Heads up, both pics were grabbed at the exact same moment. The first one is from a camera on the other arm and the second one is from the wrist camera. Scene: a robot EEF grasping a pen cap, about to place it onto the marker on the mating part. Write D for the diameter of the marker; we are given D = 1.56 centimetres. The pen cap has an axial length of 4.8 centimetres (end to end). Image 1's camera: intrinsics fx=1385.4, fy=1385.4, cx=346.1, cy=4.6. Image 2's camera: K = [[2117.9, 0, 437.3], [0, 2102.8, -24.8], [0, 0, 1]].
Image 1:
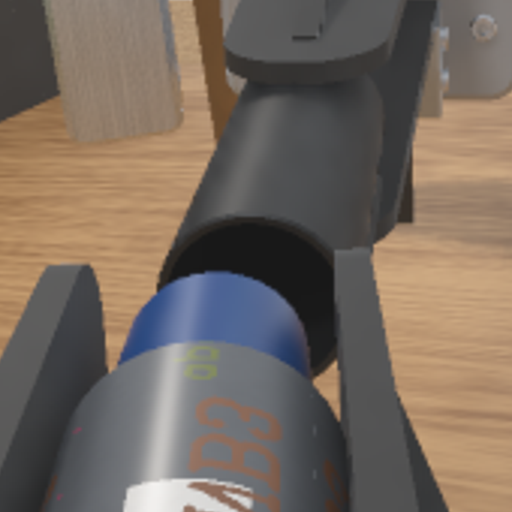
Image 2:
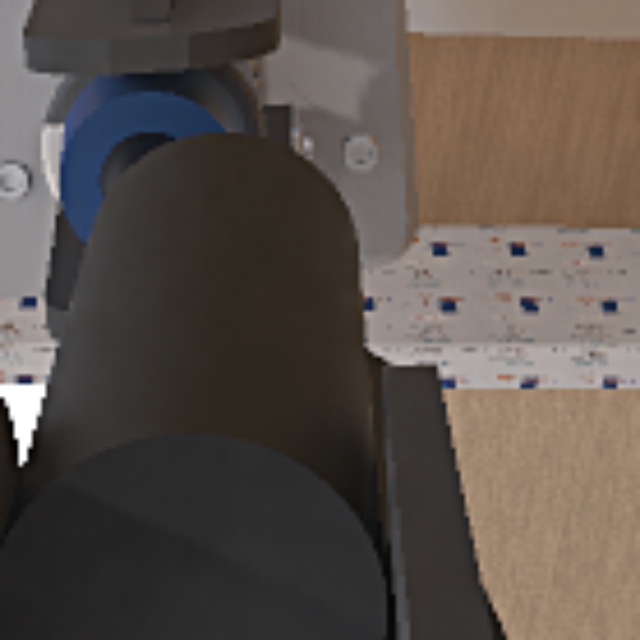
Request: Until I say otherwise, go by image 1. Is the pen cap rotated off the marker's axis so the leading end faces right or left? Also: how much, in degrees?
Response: 6.8° left
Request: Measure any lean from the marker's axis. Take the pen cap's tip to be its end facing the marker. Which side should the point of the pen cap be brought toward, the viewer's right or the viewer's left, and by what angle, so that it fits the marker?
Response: The viewer's right, 6.8°
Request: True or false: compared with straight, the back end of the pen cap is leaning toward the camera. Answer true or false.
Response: true
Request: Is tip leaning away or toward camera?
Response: away
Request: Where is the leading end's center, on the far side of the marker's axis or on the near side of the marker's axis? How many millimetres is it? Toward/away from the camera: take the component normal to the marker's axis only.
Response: 5 mm to the far side
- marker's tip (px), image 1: [223, 298]
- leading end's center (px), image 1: [254, 305]
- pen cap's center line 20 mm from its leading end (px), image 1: [282, 212]
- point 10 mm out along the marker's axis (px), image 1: [228, 251]
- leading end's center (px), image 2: [224, 259]
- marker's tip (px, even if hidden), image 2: [146, 207]
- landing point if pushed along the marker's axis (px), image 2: [223, 229]
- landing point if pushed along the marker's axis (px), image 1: [251, 356]
